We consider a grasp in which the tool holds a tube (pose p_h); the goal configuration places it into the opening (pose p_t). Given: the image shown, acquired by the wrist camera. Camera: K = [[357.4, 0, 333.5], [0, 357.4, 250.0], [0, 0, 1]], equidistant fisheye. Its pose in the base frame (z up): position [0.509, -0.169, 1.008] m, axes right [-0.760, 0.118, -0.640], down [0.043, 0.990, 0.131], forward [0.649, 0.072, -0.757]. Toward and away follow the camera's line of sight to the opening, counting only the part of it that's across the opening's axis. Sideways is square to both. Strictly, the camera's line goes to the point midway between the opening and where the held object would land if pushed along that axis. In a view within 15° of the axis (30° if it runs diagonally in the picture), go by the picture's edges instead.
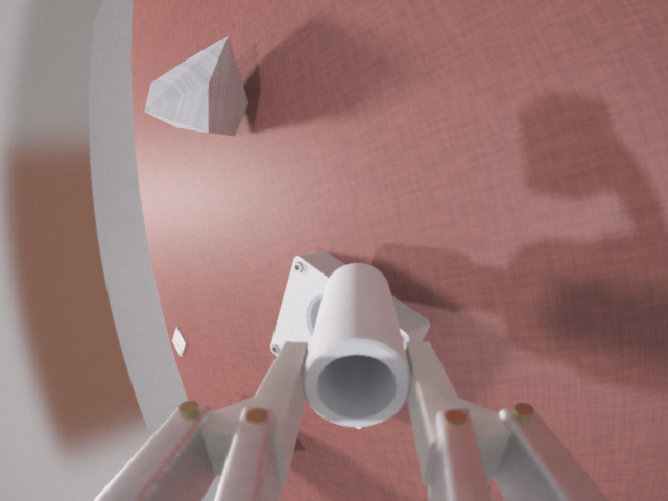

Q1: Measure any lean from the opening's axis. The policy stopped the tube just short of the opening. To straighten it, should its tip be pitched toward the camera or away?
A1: Its tip should be pitched toward the camera.
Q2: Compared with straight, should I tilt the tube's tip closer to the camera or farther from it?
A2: Closer to the camera.
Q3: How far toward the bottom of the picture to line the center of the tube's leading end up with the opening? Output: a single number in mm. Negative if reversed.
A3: +8
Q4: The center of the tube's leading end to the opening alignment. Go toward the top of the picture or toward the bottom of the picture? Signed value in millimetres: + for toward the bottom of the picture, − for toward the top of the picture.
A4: +8
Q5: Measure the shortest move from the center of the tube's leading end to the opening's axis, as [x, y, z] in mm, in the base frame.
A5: [35.1, 22.0, 0.0]
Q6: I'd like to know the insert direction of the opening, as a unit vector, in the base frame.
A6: [0.00, 0.00, -1.00]
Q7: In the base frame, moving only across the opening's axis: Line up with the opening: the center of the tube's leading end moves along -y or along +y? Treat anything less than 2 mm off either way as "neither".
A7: +y
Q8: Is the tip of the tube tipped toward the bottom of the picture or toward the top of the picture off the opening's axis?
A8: Up
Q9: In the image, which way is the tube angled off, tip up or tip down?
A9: Tip up
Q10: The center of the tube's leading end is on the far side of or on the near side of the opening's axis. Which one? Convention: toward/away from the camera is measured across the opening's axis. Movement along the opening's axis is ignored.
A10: Near side
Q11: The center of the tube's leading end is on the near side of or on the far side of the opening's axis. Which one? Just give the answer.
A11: Near side
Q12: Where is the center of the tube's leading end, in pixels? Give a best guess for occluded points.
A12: (357, 294)
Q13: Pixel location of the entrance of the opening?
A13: (328, 324)
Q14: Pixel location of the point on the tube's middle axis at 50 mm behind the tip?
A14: (357, 350)
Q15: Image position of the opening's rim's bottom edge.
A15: (338, 349)
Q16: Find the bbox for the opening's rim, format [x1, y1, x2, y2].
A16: [308, 298, 349, 349]
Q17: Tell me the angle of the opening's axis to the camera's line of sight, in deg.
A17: 45°
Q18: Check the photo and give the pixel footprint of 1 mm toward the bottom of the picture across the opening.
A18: 1.8
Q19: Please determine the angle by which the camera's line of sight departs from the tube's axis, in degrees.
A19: 20°
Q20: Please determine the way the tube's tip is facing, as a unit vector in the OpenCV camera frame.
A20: [0.06, -0.23, 0.97]
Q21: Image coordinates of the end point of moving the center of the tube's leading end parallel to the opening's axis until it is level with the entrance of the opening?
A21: (377, 286)
